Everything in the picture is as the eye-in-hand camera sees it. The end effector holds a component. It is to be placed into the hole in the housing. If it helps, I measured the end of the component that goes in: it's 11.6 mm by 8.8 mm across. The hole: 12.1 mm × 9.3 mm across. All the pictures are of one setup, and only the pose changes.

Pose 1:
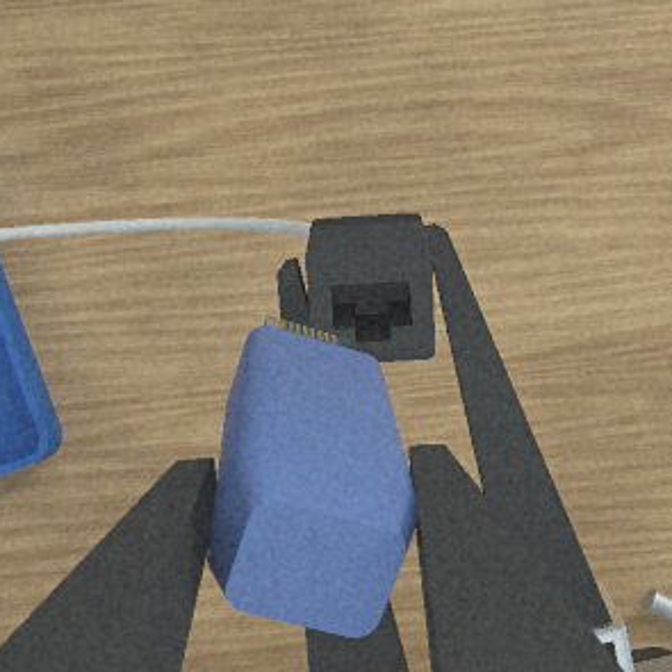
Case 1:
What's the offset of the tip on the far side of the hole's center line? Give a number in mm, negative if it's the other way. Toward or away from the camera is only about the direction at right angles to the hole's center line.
0.9

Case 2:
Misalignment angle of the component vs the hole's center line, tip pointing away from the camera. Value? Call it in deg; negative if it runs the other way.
-1

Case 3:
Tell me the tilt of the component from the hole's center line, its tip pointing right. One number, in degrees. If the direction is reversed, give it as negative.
-4

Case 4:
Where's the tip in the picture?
[300, 348]

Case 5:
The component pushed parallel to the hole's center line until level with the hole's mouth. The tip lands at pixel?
[306, 308]

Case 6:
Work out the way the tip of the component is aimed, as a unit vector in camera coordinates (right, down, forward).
[-0.09, -0.38, 0.92]

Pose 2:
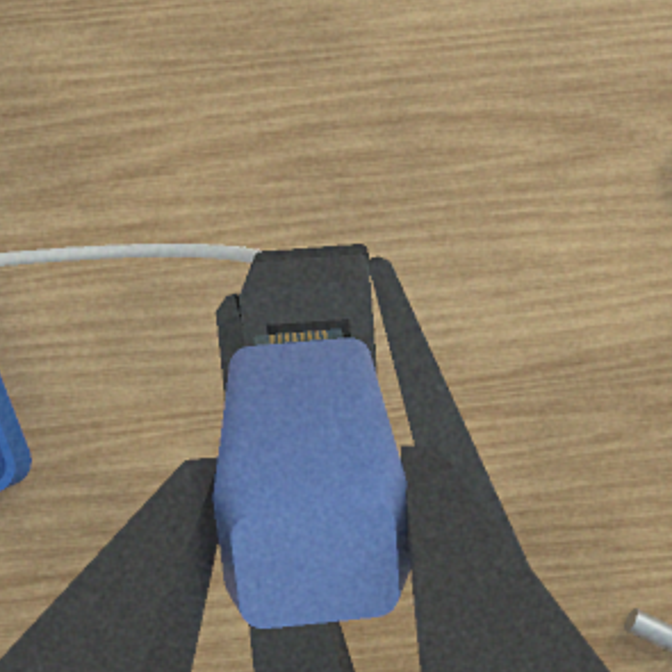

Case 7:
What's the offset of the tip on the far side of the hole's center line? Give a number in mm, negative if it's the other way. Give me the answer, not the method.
-2.4

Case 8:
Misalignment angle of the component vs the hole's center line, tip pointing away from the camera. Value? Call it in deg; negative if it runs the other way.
1

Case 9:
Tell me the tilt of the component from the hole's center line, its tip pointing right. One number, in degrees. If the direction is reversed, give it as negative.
-4

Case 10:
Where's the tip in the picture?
[300, 355]

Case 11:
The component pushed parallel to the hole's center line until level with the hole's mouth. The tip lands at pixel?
[304, 328]

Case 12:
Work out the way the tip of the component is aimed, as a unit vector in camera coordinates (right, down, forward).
[-0.09, -0.36, 0.93]

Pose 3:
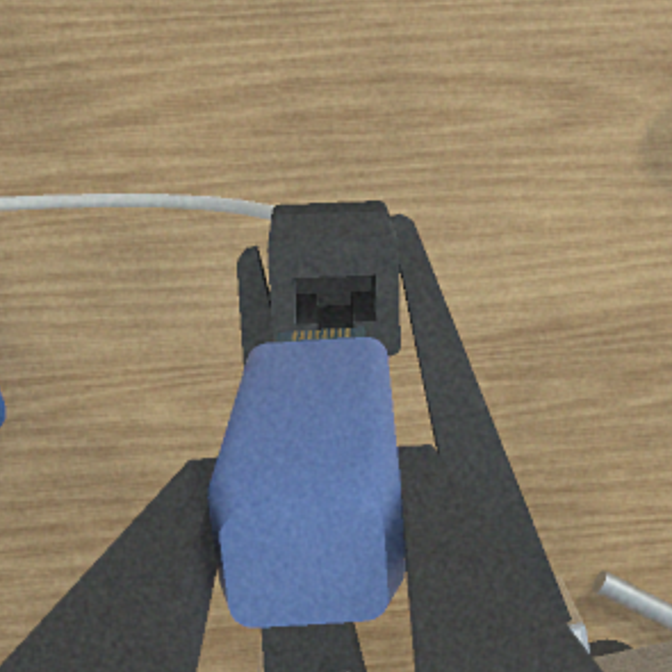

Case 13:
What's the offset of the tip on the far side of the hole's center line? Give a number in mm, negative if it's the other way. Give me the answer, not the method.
2.6

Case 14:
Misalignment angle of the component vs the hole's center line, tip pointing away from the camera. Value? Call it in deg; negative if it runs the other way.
2

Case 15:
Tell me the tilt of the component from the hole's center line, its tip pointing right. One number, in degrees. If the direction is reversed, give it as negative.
2

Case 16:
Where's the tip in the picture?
[323, 352]

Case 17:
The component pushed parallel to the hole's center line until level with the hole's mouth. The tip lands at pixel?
[321, 317]

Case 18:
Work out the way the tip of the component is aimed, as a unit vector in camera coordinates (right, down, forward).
[-0.02, -0.37, 0.93]

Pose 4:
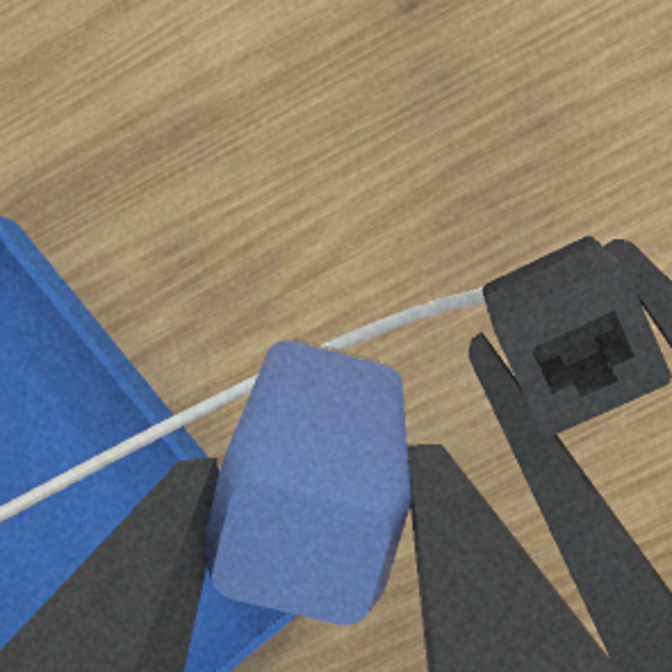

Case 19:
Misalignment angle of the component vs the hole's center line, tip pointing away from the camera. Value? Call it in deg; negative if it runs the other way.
1

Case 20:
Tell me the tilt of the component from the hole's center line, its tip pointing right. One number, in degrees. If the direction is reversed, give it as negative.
-2

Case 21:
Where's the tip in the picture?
[331, 370]

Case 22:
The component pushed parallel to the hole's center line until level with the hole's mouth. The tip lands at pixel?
[331, 368]

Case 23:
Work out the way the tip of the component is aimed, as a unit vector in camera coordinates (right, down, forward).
[0.01, -0.30, 0.95]

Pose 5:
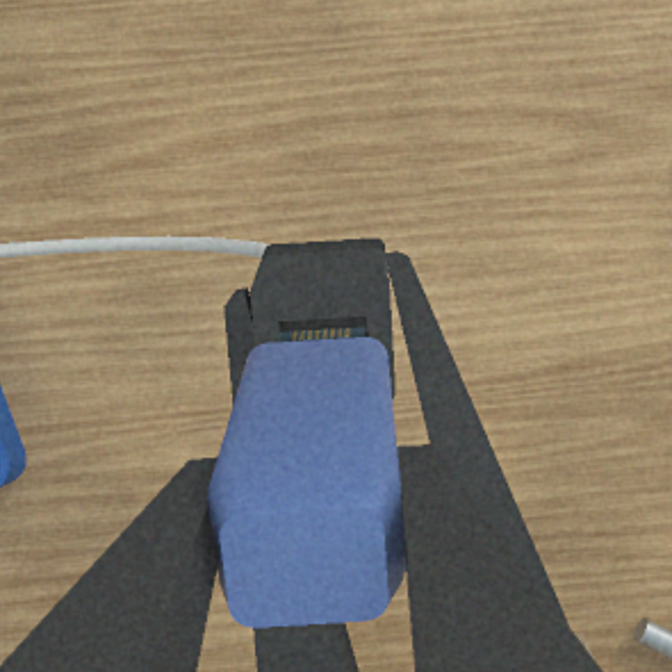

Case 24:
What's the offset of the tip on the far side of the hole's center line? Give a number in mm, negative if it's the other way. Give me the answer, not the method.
0.0

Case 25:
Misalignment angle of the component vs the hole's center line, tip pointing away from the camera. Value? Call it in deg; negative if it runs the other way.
0

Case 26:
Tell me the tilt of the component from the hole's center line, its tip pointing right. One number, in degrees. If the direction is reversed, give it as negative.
0

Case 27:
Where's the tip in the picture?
[323, 352]

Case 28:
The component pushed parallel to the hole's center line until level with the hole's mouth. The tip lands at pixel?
[324, 343]

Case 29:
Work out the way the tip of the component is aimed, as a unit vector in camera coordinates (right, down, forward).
[-0.02, -0.37, 0.93]

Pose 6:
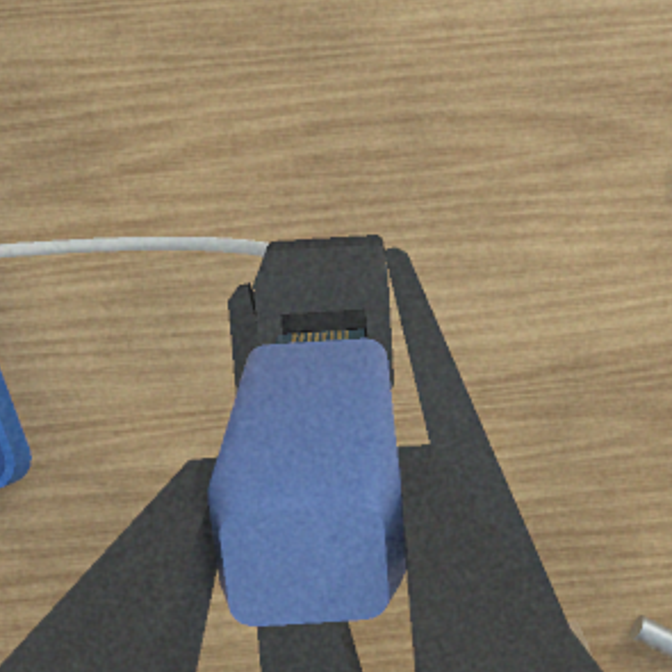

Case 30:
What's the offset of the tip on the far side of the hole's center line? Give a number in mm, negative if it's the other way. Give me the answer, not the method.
0.0

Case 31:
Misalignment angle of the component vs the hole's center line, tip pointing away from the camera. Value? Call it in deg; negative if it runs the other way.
0

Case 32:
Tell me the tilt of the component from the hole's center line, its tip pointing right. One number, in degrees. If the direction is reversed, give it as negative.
0

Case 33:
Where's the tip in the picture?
[323, 354]

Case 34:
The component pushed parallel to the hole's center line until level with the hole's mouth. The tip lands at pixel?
[324, 335]

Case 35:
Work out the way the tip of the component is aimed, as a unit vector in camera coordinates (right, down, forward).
[-0.02, -0.36, 0.93]

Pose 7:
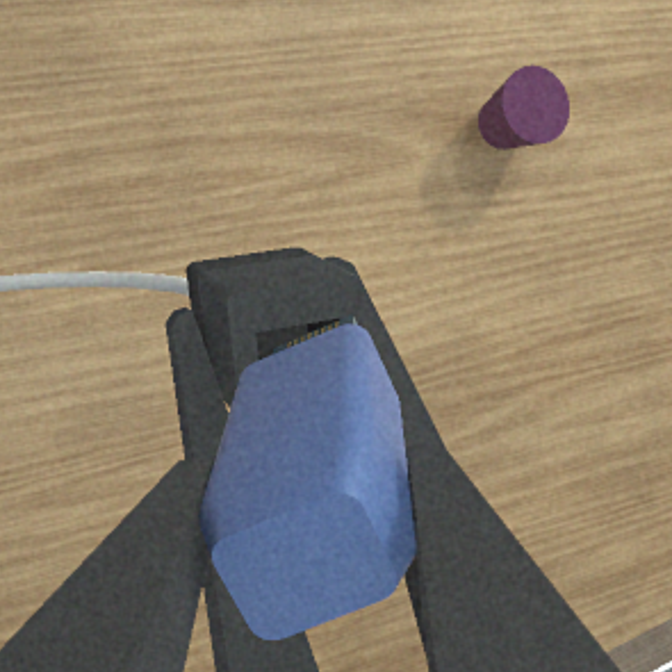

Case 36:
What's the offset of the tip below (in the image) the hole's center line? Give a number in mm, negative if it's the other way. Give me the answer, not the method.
-0.1

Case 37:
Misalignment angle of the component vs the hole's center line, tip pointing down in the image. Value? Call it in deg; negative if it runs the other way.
-3

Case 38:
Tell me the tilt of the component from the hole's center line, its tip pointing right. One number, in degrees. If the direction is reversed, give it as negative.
22

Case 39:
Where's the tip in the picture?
[323, 352]

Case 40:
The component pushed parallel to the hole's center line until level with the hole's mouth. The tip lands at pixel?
[317, 347]

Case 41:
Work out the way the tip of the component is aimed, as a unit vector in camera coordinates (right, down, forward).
[-0.02, -0.37, 0.93]

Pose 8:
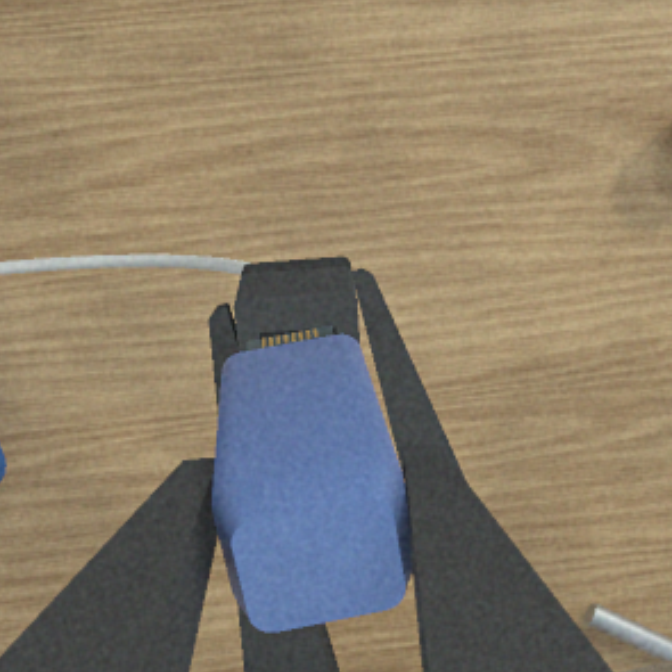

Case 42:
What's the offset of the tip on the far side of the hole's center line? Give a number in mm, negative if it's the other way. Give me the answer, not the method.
-6.4

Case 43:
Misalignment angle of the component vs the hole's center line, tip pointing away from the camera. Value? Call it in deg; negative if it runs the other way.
0

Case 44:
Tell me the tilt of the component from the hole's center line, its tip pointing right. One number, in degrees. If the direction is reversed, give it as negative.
-3

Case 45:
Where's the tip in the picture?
[293, 356]

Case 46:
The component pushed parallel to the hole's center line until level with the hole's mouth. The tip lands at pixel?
[294, 312]

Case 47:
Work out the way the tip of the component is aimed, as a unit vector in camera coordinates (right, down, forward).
[-0.11, -0.36, 0.93]
